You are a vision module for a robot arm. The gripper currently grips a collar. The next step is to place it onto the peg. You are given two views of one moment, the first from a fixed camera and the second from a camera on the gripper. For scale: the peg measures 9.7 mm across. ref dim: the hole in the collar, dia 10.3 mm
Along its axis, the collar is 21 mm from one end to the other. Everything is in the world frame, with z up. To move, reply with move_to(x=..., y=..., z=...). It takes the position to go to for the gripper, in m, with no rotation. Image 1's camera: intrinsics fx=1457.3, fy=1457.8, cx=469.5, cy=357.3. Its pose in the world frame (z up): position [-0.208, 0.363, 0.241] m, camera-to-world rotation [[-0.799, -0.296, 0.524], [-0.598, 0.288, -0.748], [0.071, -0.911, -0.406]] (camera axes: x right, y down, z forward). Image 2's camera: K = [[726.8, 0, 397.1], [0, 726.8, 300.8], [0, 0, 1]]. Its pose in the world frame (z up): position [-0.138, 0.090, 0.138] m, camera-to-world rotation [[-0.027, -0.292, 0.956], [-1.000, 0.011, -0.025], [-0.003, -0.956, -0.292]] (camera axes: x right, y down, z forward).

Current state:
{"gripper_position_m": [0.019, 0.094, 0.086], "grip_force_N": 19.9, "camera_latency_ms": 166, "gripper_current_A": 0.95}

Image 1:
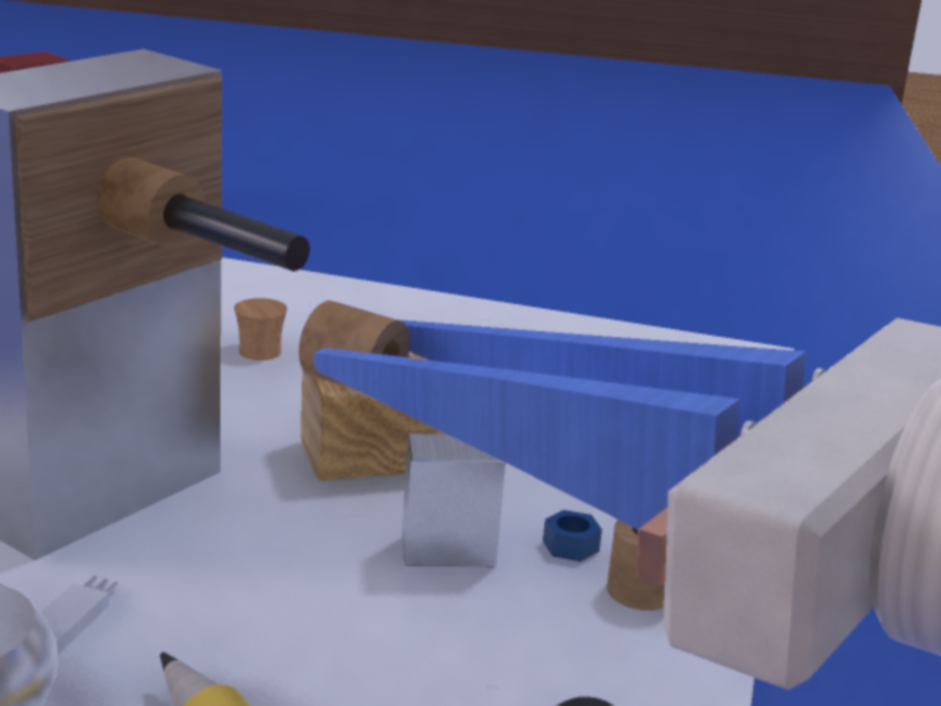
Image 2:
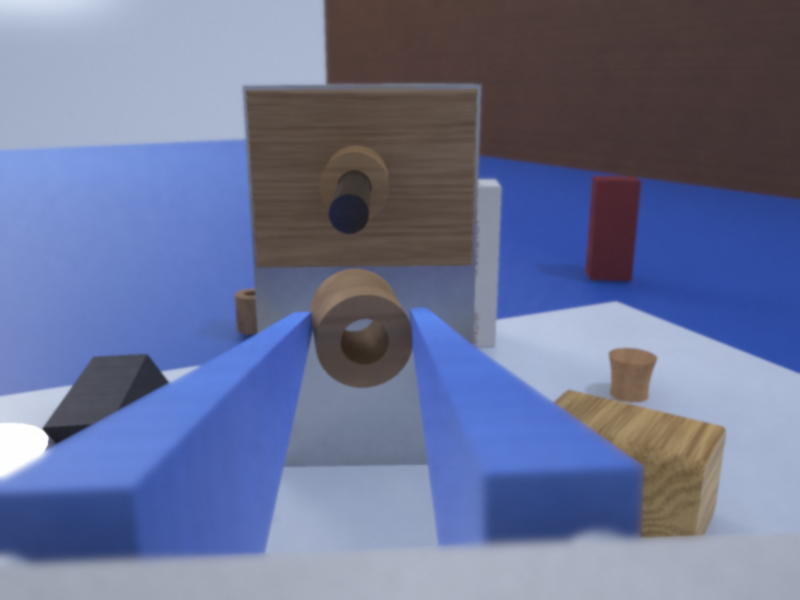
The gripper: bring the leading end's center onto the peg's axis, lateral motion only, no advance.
move_to(x=0.019, y=0.095, z=0.108)
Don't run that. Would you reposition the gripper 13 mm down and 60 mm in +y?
move_to(x=0.019, y=0.154, z=0.073)
